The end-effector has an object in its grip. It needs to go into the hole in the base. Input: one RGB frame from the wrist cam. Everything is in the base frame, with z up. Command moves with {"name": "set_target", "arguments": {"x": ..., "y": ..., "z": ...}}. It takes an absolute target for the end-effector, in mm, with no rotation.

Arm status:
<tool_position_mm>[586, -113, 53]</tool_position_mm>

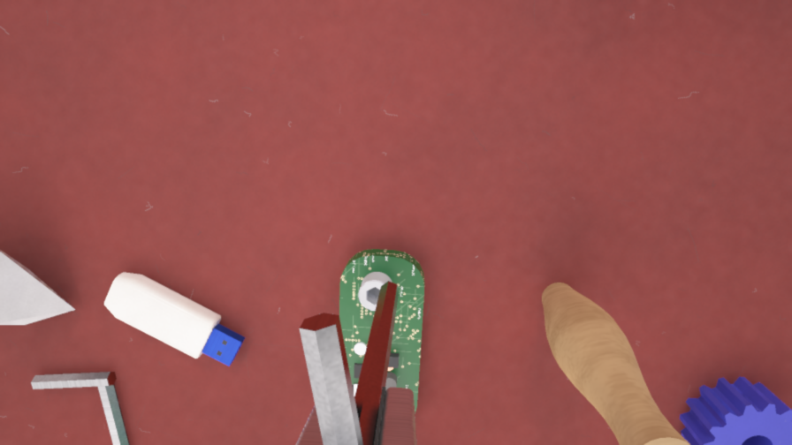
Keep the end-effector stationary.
{"name": "set_target", "arguments": {"x": 586, "y": -113, "z": 53}}
